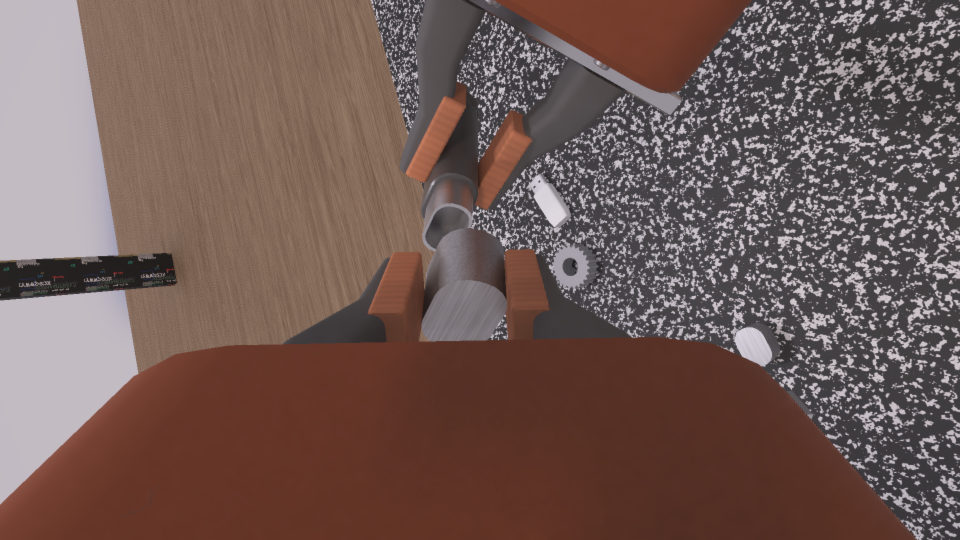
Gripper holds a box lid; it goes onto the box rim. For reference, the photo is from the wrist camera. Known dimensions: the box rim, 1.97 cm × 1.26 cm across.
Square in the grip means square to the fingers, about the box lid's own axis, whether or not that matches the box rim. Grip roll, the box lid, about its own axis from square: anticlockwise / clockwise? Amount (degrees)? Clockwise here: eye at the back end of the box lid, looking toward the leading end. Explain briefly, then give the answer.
Across its leading end, its midline runs from [433, 254] to [494, 272]
Square in the fingers, that would run from [431, 264] to [497, 263]
So it's rolled about 23° clockwise
Answer: 23 degrees clockwise
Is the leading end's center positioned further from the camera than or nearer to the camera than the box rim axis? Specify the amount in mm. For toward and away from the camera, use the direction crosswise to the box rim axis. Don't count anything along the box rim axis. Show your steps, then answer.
Leading end at [464, 263], box rim at [447, 229]
Gap along the axis ≈ 25.7 mm
Pushed straight on, it lands at [466, 207]
Its miss has a component of 23.1 px nearer to the camera
Scale that way ≈ 2.68 px/mm
Offset = 23.1 / 2.68 = 8.6 mm
Answer: 8.6 mm nearer
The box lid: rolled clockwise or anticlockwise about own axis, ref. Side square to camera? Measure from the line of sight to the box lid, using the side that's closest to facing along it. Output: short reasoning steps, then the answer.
Across its leading end, its midline runs from [433, 254] to [494, 272]
Square to the camera, that would run from [431, 263] to [497, 264]
So it's rolled about 20° clockwise
Answer: Clockwise
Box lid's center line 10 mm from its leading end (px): [464, 291]
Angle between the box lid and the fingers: 19 degrees
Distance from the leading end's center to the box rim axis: 10.2 mm
